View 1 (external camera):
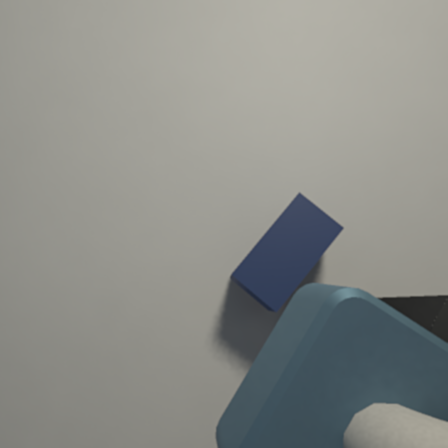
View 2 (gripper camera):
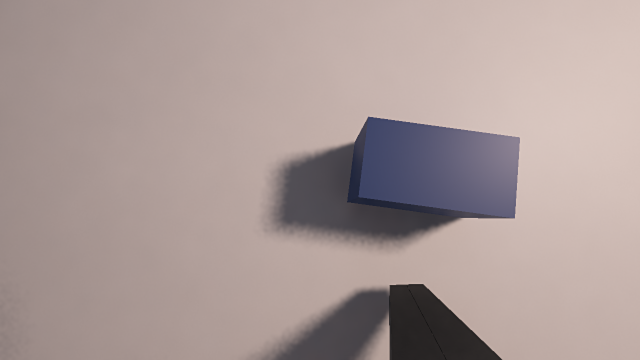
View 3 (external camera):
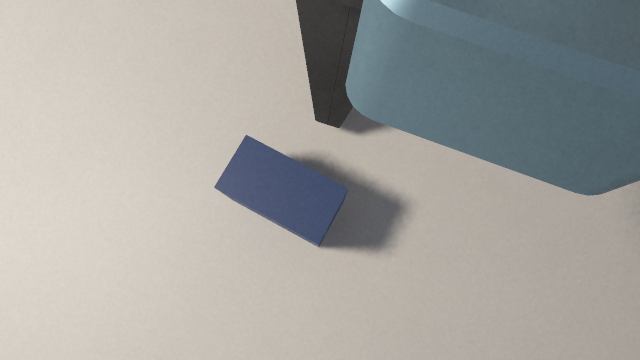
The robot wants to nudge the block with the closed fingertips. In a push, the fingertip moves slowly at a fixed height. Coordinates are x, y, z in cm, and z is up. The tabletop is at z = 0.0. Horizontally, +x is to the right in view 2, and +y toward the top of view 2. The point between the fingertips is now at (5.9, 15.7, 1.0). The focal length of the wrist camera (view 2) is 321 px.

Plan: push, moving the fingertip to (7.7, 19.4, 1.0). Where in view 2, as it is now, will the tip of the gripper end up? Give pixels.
(445, 198)

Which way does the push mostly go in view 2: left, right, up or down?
up

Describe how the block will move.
It slides, and turns counterclockwise by about 20° (seen from above).

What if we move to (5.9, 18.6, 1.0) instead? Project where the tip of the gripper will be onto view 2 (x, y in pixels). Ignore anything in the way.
(402, 219)
